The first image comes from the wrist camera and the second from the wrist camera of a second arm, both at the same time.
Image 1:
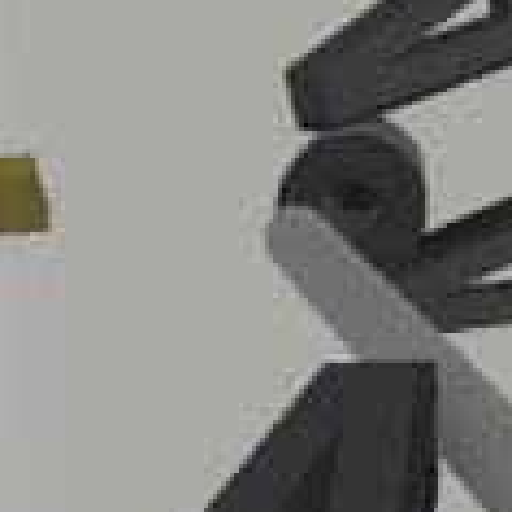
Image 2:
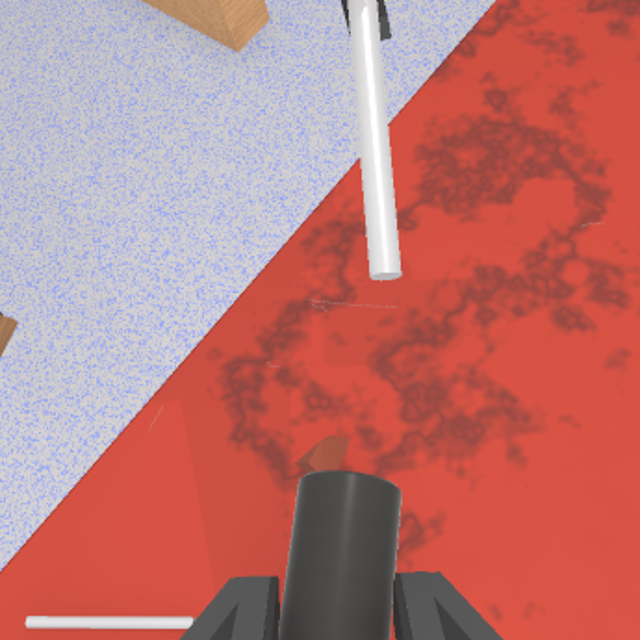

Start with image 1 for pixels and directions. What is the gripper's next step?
Tilt the gripped part's back end 15° left and 7° up in the image, pivoting on its tip. Move the gripped part 2.8 mm right and 1.0 mm down in the image. Then guide it straight in.
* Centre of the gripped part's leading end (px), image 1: [295, 236]
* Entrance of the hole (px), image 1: [351, 210]
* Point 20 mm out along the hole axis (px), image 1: [342, 236]
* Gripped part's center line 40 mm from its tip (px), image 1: [465, 419]
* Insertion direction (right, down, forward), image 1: [-0.06, 0.11, 0.99]
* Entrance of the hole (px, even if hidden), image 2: [350, 485]
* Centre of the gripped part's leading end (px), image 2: [385, 276]
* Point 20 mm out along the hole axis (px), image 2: [367, 332]
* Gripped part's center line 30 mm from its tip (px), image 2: [368, 74]
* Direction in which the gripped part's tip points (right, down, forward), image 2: [0.07, 0.97, -0.23]
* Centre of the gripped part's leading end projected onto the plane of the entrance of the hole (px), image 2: [363, 492]
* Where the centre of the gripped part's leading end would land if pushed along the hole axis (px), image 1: [316, 197]
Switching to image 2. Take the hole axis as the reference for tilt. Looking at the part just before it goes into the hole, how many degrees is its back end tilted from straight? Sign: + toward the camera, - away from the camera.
+13°
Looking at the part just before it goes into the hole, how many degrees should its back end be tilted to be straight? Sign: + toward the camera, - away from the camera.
-13°
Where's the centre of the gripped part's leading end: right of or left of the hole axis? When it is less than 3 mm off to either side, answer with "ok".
ok
